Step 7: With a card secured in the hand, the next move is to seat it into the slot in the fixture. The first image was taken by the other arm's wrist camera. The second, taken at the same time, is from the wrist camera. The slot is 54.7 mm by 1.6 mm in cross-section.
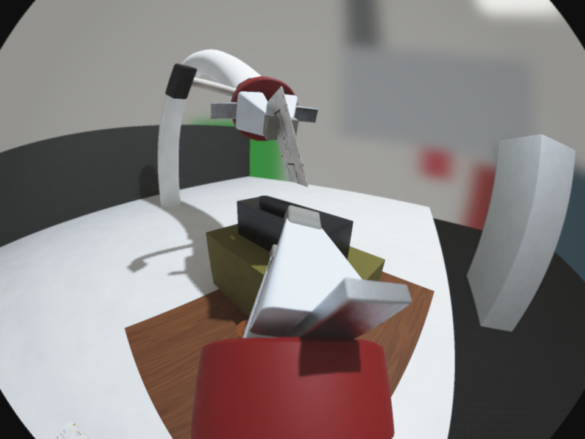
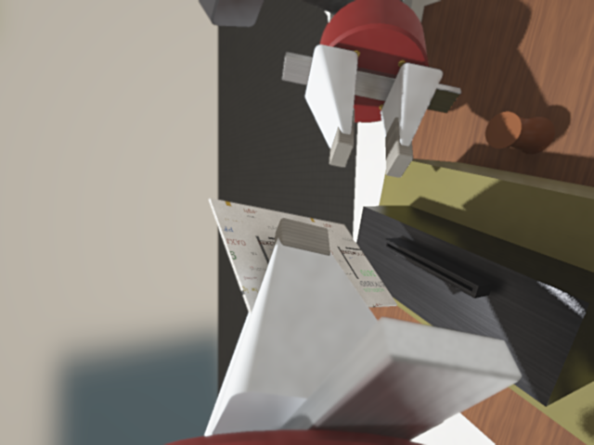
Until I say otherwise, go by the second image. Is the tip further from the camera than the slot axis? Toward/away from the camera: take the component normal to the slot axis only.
Yes
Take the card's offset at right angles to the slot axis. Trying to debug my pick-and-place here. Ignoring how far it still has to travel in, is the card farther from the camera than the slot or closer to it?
Farther
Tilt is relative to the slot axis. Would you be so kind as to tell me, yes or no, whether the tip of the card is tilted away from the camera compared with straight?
Yes
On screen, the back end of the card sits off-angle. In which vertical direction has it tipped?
Up
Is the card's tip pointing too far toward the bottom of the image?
Yes
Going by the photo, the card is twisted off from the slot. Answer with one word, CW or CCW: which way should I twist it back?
CCW
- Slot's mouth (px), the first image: (279, 200)
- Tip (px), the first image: (297, 183)
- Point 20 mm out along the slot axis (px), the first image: (280, 181)
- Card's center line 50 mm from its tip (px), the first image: (283, 131)
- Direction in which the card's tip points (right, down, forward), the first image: [0.25, 0.90, 0.36]
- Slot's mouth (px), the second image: (423, 264)
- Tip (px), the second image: (367, 261)
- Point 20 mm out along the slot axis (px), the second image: (394, 268)
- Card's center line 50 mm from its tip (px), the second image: (299, 255)
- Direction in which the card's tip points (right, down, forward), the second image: [0.74, 0.14, 0.66]
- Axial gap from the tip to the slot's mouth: 20 mm
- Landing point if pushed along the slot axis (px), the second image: (396, 258)
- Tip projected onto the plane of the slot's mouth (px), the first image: (296, 203)
